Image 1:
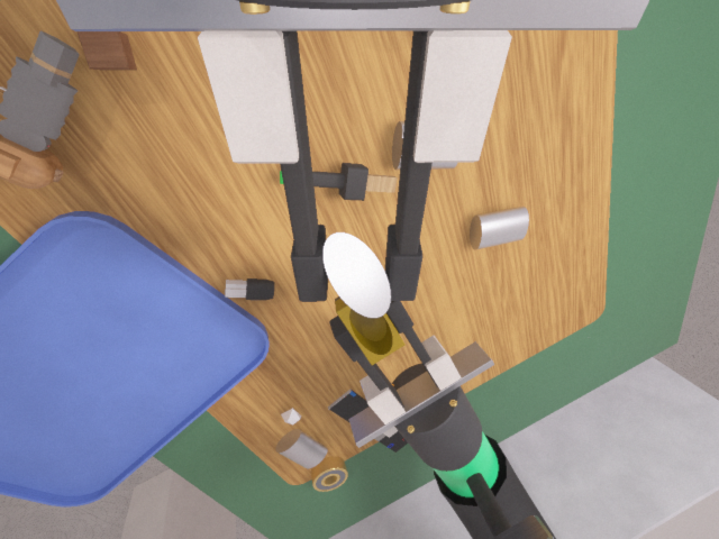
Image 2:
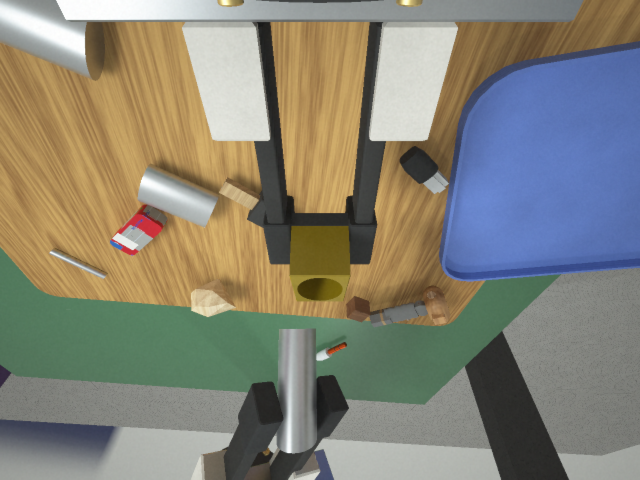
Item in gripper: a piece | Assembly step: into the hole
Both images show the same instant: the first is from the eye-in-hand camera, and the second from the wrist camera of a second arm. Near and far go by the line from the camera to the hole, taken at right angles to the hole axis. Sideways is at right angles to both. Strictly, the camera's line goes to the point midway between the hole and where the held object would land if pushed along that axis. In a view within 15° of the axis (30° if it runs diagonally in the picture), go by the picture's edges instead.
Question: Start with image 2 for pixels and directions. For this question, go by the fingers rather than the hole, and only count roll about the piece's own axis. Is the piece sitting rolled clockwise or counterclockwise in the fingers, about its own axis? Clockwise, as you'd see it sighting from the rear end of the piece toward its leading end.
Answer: Counterclockwise

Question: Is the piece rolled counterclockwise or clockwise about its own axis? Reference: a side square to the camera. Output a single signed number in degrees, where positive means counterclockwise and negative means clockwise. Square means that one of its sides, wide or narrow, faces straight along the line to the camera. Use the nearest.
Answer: 4.3

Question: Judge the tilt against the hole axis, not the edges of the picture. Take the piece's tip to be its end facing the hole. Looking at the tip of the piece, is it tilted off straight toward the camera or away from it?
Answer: Toward

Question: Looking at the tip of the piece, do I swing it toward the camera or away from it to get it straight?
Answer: Away

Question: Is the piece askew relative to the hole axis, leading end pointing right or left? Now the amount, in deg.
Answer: Left, 1.1°

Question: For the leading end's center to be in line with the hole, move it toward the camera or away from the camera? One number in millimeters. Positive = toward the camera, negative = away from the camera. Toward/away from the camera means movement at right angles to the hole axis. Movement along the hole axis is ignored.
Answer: 35

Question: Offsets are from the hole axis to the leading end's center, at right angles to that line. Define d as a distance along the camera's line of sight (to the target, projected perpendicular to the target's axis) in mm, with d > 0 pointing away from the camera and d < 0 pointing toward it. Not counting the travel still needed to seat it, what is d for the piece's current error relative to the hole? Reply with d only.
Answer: 35
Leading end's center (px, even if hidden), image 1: [357, 268]
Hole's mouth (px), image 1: [371, 329]
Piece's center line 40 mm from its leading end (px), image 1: [357, 273]
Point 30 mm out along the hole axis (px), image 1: [380, 352]
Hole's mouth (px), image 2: [320, 290]
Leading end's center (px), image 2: [297, 328]
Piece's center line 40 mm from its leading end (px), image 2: [297, 418]
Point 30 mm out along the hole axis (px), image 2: [320, 370]
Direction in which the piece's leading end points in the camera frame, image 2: [-0.01, -0.96, 0.28]
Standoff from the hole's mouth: 10 mm
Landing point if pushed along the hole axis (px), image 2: [298, 309]
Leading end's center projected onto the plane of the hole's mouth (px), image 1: [355, 264]

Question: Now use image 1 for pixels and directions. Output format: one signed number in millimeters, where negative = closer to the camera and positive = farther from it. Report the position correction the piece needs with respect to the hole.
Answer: 36
